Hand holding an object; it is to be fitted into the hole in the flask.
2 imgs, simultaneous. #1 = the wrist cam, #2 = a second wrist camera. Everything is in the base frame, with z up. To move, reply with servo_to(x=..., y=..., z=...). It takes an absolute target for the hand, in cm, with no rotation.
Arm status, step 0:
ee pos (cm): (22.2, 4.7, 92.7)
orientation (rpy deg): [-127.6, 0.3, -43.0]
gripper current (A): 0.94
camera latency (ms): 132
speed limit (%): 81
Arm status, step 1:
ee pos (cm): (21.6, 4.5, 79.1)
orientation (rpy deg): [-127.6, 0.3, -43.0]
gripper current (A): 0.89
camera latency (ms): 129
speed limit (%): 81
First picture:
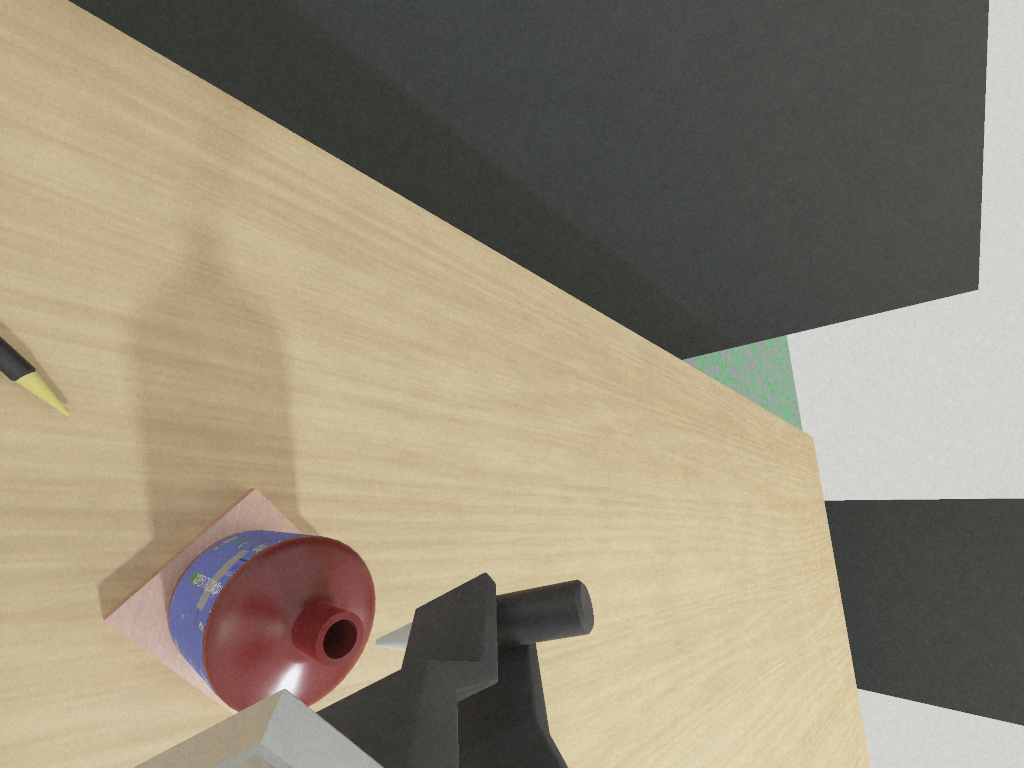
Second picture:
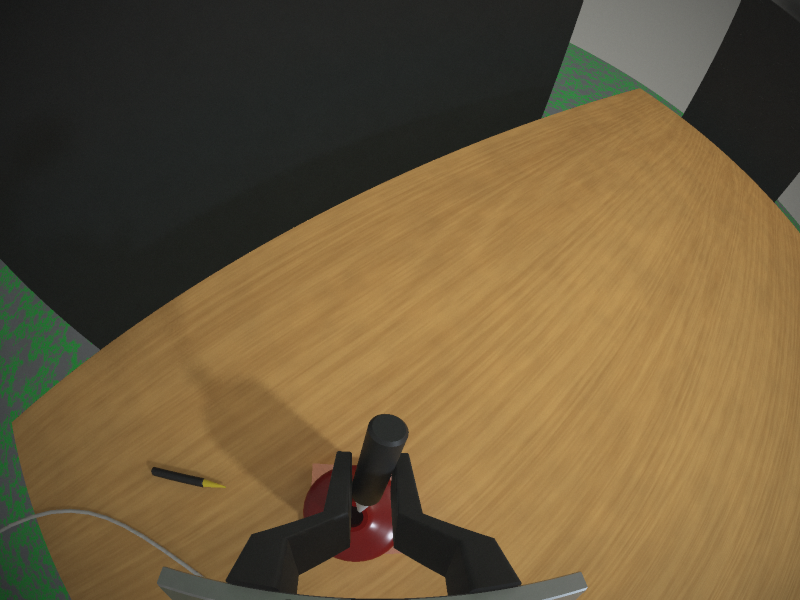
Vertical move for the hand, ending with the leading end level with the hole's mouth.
servo_to(x=21.6, y=4.5, z=78.0)
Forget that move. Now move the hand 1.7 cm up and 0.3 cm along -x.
servo_to(x=21.3, y=4.5, z=80.8)
